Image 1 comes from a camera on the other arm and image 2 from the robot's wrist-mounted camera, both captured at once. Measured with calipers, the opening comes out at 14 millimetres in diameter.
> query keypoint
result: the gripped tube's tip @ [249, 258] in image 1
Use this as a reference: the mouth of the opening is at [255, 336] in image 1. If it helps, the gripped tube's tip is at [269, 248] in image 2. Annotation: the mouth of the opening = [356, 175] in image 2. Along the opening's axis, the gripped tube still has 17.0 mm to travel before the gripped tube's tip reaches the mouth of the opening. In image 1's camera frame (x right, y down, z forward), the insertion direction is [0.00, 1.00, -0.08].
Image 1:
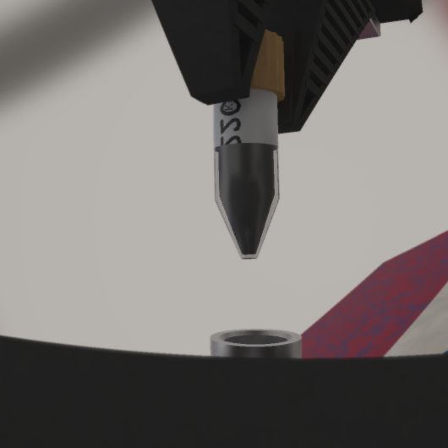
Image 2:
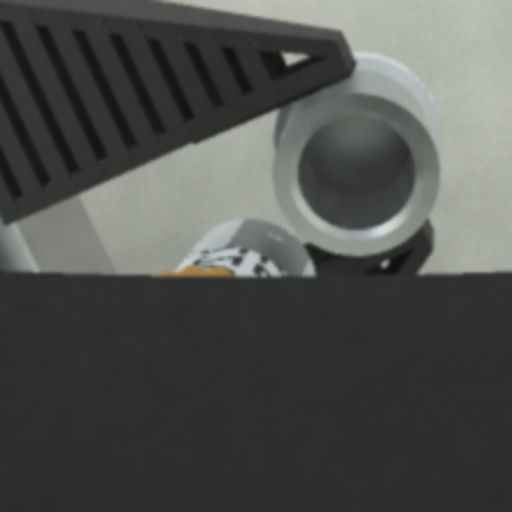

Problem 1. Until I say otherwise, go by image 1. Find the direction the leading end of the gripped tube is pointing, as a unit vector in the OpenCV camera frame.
[0.03, 1.00, 0.00]
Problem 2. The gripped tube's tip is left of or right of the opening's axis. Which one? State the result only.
left
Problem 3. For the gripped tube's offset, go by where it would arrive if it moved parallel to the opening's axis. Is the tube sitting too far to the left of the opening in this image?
Yes
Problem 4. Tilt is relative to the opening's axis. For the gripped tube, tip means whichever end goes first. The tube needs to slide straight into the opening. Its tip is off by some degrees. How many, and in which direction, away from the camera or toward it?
3.9 degrees, away from the camera.
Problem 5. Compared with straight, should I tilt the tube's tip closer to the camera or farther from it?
Closer to the camera.
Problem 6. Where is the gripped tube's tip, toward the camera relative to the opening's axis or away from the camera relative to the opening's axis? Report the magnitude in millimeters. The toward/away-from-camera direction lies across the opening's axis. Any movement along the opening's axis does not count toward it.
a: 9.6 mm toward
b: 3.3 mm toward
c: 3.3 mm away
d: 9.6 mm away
a
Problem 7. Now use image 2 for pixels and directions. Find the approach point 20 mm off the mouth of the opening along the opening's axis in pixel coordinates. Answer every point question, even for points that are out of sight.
[355, 220]
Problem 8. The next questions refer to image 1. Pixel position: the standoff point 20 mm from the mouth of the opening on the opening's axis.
[255, 243]
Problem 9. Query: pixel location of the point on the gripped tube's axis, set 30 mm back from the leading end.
[245, 102]
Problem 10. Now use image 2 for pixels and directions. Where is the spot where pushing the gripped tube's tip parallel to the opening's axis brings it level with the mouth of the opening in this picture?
[281, 207]
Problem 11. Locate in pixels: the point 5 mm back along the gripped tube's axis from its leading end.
[261, 262]
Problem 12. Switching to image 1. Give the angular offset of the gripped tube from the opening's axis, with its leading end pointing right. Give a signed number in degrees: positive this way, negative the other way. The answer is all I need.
2.4
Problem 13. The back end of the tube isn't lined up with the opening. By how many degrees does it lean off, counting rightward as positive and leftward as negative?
-2.4°
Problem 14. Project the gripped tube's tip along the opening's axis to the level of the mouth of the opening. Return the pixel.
[249, 346]
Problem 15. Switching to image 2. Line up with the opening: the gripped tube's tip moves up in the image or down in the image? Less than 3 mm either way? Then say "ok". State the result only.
up
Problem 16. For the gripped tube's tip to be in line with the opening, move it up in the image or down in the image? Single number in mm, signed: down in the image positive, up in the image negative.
-3.9
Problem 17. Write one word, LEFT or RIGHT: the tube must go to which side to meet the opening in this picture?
RIGHT
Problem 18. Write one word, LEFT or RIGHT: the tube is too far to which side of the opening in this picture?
LEFT
